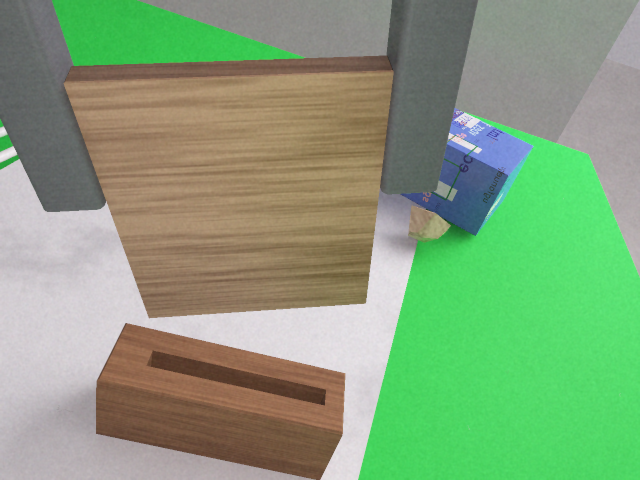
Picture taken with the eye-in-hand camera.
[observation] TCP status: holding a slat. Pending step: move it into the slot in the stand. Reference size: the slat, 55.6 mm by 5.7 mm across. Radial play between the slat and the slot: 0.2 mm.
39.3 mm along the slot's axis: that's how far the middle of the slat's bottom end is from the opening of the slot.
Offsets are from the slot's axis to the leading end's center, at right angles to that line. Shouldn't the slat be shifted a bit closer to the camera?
No
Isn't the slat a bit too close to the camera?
Yes
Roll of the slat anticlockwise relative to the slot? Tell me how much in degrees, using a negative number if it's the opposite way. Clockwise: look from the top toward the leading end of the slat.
+11
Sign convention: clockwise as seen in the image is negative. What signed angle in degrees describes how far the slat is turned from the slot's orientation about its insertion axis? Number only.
11
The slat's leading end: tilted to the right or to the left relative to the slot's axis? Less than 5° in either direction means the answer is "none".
Right
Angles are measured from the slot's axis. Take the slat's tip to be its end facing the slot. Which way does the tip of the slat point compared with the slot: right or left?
Right
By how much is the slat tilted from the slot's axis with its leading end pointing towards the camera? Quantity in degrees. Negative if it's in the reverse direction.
-10
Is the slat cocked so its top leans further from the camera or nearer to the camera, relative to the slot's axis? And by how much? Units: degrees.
Nearer, 10°
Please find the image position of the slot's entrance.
[238, 378]
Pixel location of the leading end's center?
[258, 302]
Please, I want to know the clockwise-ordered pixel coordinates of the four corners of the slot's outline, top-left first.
[152, 350], [326, 389], [324, 405], [146, 365]
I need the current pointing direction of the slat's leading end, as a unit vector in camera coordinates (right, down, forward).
[-0.01, 0.69, 0.72]
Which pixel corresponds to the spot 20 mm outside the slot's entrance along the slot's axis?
[250, 335]
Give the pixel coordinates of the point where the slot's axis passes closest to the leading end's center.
[262, 288]
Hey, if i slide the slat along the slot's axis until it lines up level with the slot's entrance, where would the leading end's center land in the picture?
[235, 392]
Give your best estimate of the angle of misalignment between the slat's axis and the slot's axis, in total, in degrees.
16°
